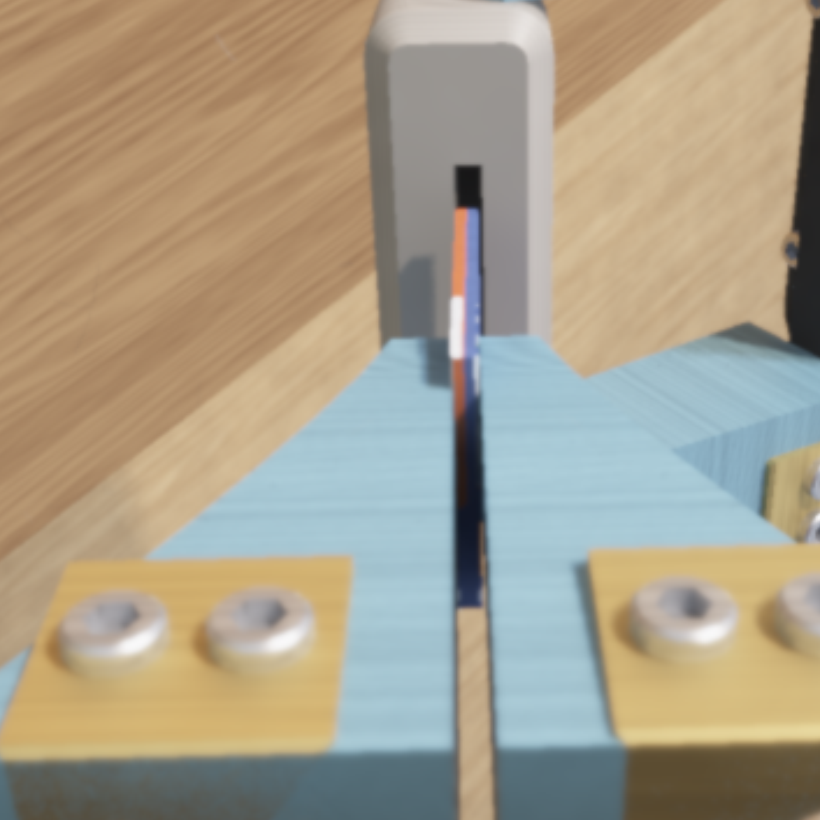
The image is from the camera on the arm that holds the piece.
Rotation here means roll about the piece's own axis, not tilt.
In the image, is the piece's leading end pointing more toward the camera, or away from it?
away
